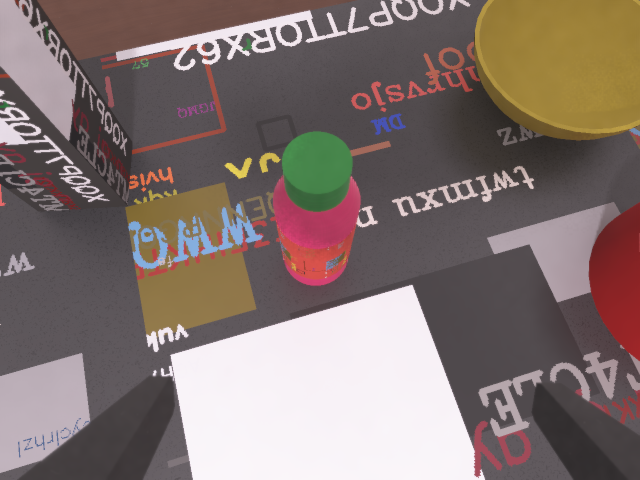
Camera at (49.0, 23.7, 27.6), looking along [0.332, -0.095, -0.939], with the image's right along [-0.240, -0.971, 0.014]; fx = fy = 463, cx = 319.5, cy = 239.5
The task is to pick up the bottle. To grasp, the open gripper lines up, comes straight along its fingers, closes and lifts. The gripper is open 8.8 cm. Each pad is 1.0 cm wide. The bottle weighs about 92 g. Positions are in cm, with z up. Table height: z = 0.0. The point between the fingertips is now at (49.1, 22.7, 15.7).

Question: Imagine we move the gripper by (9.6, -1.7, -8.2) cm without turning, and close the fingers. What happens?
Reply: It's held firmly, and lifts cleanly.

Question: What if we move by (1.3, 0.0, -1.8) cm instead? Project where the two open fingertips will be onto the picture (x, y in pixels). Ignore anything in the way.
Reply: (185, 346) and (487, 351)

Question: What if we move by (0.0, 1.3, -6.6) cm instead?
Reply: (187, 406) and (422, 411)
